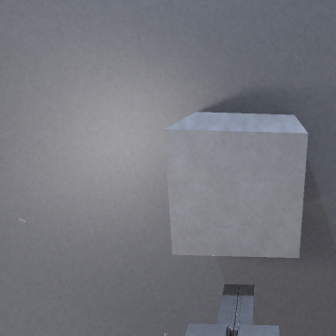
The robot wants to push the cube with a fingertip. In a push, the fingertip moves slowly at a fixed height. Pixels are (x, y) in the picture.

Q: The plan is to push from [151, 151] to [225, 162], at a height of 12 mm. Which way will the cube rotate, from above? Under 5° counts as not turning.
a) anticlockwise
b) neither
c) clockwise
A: b
